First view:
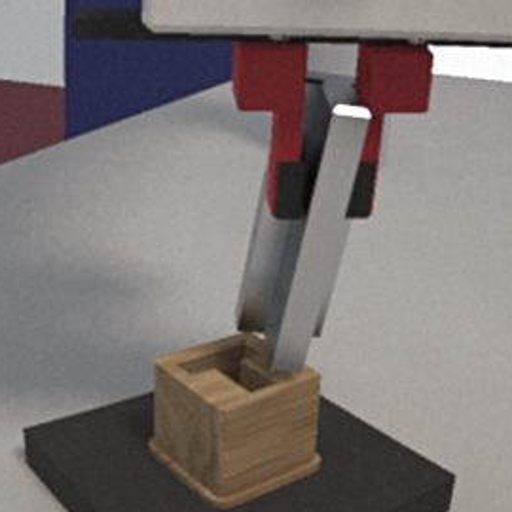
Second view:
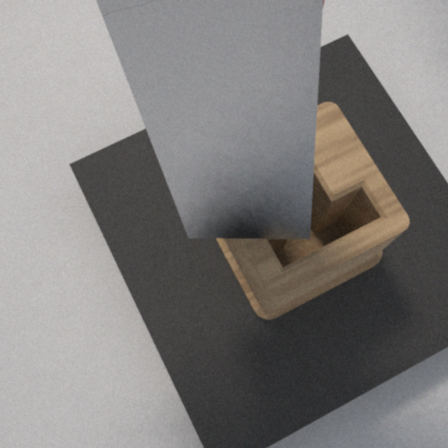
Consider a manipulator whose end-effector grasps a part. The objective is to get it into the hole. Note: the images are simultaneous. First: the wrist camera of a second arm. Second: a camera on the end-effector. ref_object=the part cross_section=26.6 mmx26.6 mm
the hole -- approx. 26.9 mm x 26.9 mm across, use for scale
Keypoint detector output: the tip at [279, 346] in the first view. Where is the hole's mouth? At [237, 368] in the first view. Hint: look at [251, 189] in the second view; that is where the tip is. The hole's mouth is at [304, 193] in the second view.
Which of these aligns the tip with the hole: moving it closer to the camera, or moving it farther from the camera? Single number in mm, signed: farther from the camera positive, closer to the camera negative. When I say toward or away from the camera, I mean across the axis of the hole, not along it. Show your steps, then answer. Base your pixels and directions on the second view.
The second view: tip at [251, 189], hole at [304, 193]
The first view: tip at [279, 346], hole at [237, 368]
Let g be the gap along the axis, d the offset away from the second view's camera, and s the offset to the right in the second view
s ≈ -12.4 mm
In the second view it looks -3.7 mm out along the axis: 0.36 g + 0.92 d + 0.12 s = -3.7
In the first view it looks 7.0 mm out along the axis: 0.88 g - 0.48 d + 0.05 s = 7.0
Solving: g = 6.1 mm, d = -4.8 mm
So: 4.8

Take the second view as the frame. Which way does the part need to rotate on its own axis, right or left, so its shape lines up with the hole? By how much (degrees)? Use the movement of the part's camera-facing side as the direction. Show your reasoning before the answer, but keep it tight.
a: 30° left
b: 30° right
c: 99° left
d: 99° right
Across its tip, its midline runs from [199, 189] to [304, 189]
Matched to the hole, that would run from [204, 212] to [297, 166]
So it's rolled about 30° left
So: b

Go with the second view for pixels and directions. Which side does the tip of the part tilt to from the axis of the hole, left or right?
Right

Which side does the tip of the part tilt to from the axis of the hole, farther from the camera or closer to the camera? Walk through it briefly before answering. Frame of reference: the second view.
Tip at [251, 189]
30 mm back along its center line: [239, 103]
If it were straight, that would be at [258, 131]
The difference has a component of 24.4 px farther from the camera
At about 5.06 px/mm, that's 24.4 / 5.06 = 4.8 mm
Its top leans asin(4.8 / 30) = 9° that way, so its tip points closer to the camera
So: Closer
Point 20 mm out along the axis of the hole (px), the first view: [239, 309]
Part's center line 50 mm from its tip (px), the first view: [315, 205]
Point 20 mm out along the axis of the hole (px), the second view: [318, 160]
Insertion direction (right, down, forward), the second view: [0.01, 0.27, 0.96]
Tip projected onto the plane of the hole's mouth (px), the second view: [250, 198]
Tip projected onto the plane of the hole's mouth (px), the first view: [278, 364]
